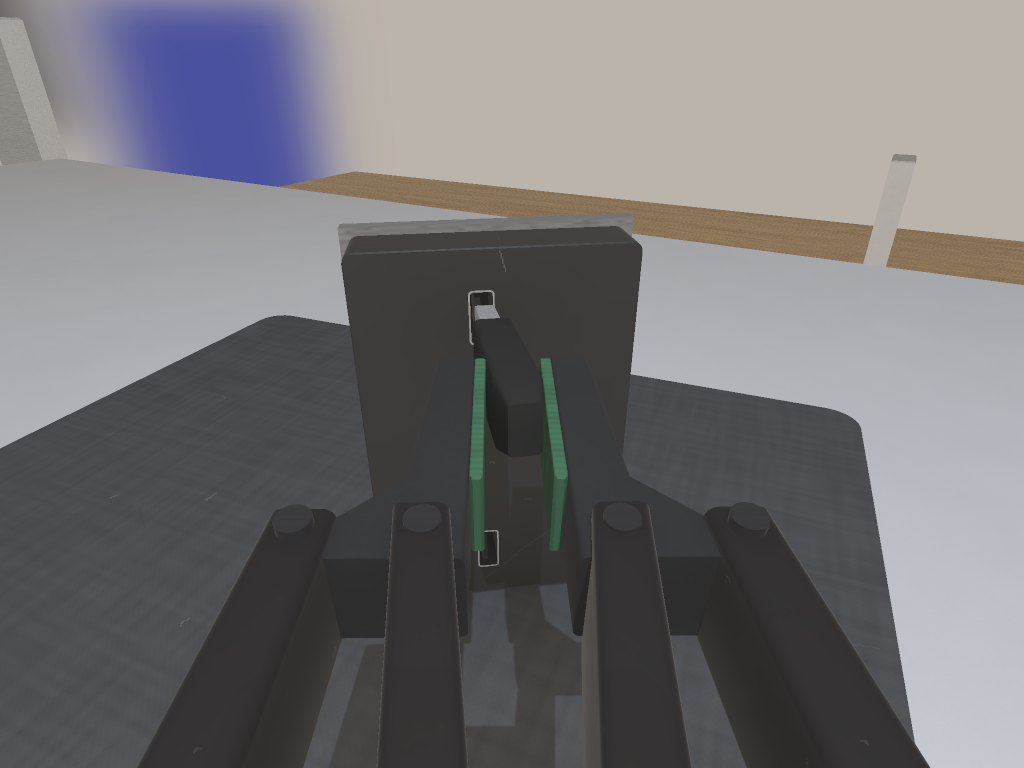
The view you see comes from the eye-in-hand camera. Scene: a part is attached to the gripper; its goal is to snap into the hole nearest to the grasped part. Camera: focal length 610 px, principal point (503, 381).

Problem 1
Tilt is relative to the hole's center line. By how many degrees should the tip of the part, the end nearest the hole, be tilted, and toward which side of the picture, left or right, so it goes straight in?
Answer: 3° to the right
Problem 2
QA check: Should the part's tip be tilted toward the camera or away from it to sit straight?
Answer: The tip should be tilted 2° toward the camera.
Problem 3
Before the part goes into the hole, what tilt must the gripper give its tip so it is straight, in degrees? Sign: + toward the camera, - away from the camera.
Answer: +2°
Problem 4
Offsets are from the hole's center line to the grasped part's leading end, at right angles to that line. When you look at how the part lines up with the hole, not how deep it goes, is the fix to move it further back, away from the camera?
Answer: No
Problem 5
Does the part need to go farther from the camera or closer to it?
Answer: Closer to the camera, by 1 mm.
